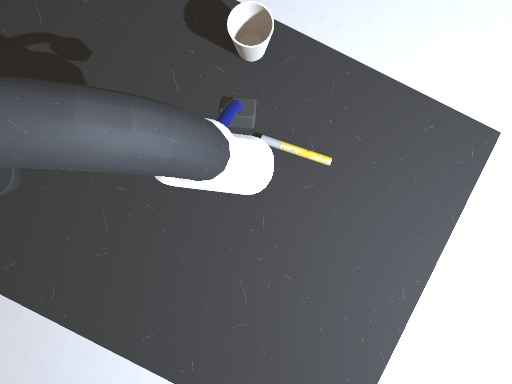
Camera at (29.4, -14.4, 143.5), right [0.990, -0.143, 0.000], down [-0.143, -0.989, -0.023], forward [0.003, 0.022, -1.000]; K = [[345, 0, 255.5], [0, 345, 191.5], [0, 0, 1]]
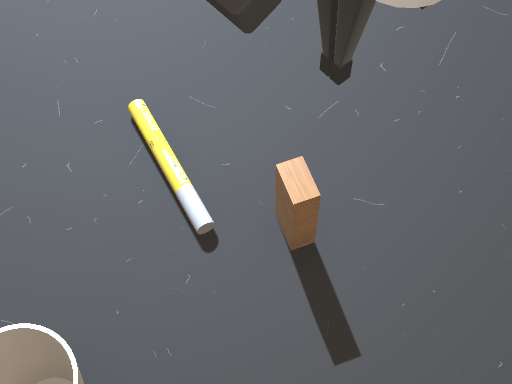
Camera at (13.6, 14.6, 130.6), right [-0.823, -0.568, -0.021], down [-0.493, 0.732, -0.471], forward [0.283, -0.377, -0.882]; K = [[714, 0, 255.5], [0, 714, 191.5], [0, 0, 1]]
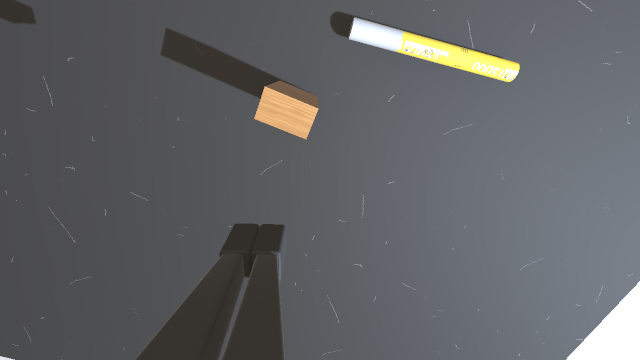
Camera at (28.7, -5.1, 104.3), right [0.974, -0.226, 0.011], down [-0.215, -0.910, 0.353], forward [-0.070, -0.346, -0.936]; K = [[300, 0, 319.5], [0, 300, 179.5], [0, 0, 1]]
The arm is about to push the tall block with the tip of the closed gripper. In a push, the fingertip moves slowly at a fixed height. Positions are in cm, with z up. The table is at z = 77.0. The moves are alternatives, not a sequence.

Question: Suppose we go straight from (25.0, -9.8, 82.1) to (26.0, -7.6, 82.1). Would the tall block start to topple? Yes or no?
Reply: Yes

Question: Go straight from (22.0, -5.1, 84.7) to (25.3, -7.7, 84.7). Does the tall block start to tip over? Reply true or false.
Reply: true
